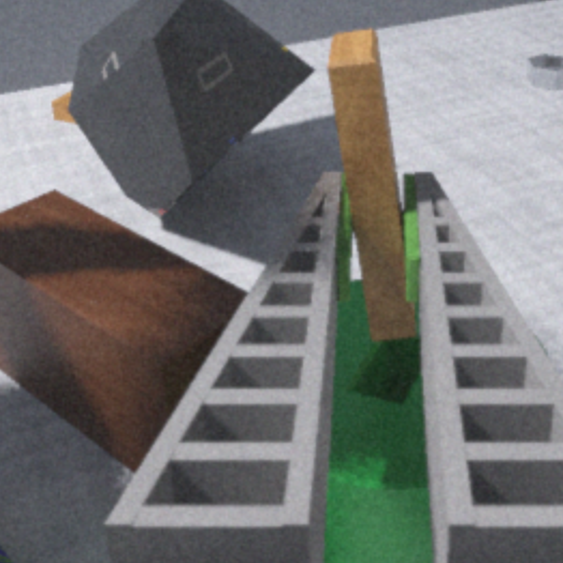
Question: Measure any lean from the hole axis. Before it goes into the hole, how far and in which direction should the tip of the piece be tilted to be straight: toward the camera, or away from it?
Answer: 2° away from the camera
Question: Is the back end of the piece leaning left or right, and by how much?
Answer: Left, 8°
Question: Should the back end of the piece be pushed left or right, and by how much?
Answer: Right, 8°
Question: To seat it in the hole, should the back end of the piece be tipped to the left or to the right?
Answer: right
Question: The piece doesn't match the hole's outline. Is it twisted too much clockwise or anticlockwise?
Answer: anticlockwise
